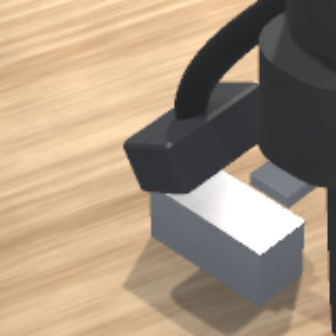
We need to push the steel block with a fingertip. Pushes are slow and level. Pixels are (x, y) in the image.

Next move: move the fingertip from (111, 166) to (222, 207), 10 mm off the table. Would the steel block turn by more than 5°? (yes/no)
yes
